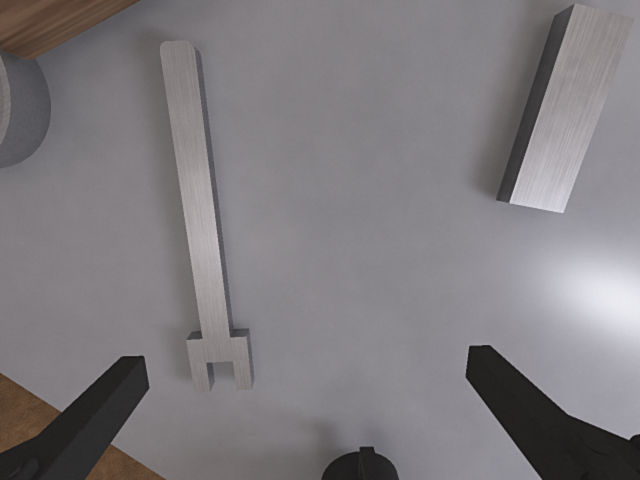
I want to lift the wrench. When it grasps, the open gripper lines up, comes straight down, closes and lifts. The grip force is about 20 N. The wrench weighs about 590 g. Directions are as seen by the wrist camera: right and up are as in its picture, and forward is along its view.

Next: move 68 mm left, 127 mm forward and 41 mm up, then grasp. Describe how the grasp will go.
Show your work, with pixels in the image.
Open fingertips: (151, 243) and (295, 241)
Their height above the table: 2 mm
Way in: clear.
The fingers overlap it by 10 mm from their tips.
Width at the pads: 20 mm
Once gripped, the pads press on it head-on.
Weight: about 590 g
Center of mass: (207, 254), 8 mm horizontally from the middle of where it's gripped
The pads can hold that.
Answer: It's held firmly, and lifts cleanly.
